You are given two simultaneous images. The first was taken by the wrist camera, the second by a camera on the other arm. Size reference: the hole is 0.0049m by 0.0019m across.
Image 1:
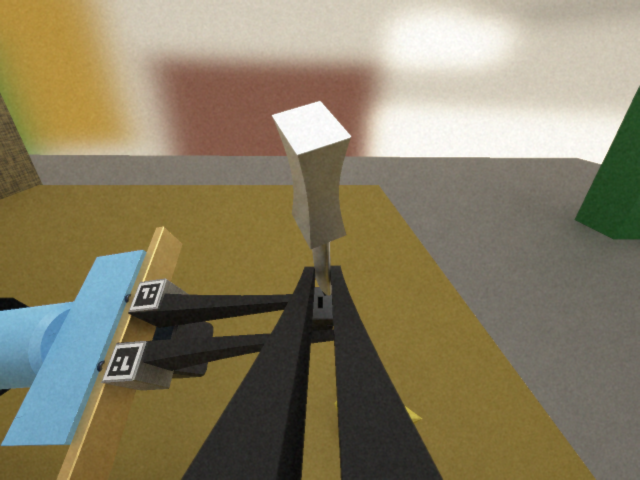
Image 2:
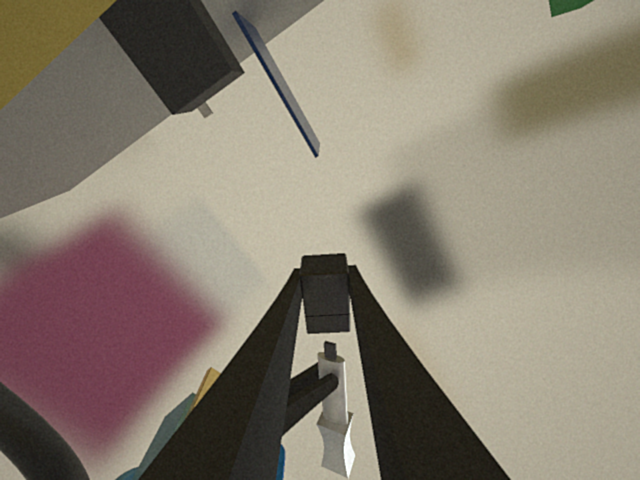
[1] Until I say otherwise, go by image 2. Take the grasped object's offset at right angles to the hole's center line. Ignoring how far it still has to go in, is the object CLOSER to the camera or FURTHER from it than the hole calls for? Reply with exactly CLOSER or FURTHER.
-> FURTHER
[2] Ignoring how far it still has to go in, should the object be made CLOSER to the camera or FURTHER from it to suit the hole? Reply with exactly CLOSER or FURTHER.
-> CLOSER
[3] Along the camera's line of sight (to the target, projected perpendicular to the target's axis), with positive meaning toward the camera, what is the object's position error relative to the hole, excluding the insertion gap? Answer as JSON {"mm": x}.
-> {"mm": -1.1}
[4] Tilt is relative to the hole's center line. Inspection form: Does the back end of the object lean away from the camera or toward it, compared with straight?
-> The back end leans 4° toward the camera.
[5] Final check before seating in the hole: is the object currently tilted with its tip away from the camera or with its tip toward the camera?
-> It is tilted with its tip 4° away from the camera.
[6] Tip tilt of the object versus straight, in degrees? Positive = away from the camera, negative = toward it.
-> +4°
